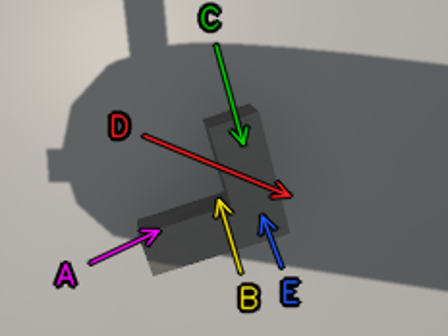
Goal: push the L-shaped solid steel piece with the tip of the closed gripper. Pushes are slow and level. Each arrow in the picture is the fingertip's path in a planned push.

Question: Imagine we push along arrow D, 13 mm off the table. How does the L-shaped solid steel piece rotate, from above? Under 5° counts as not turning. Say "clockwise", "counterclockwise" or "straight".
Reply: clockwise
